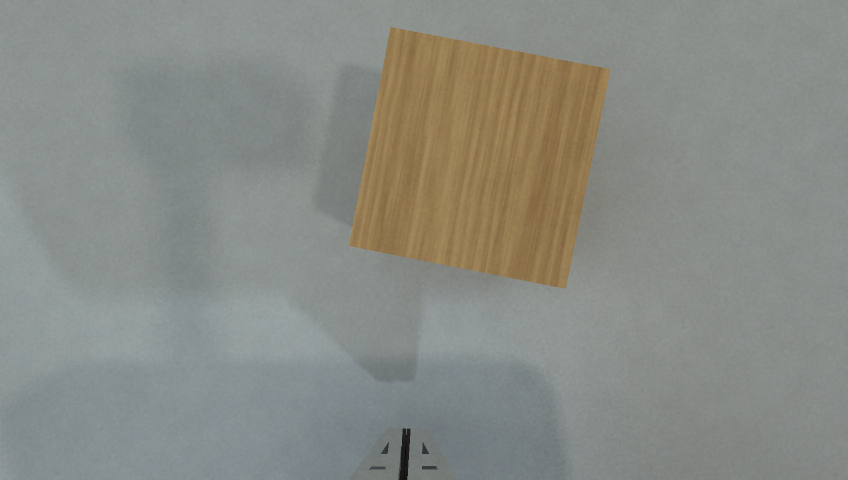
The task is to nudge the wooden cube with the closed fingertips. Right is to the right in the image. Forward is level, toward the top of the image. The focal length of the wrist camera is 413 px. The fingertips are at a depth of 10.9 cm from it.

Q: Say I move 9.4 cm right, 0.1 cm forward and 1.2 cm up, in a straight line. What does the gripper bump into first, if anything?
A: Nothing
